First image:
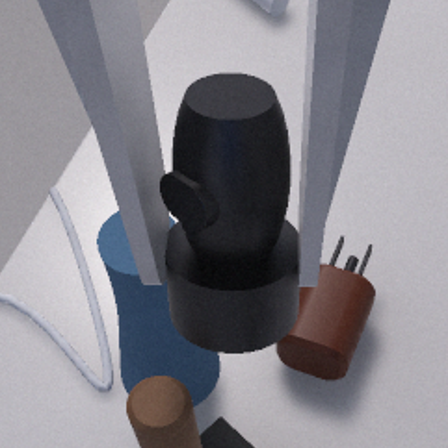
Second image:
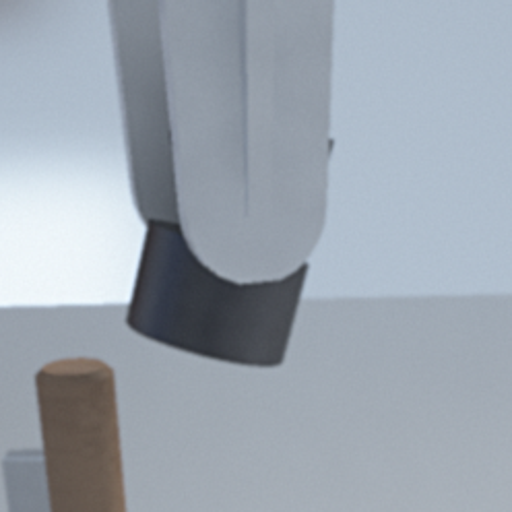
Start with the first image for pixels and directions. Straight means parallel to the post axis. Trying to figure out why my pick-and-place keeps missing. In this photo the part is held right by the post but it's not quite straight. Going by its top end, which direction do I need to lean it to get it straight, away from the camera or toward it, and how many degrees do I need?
Toward the camera, 17°

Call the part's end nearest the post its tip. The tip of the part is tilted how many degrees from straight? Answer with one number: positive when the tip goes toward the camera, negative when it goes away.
+17°

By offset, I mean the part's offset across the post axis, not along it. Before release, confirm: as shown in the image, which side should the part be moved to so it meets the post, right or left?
Left

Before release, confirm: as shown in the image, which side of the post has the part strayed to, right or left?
Right

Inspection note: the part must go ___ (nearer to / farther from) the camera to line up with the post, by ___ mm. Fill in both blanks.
Nearer to, 13.0 mm

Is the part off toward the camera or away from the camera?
away from the camera

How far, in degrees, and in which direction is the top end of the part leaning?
4° to the right

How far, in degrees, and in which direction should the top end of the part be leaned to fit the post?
4° to the left

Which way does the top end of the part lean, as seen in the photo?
Right
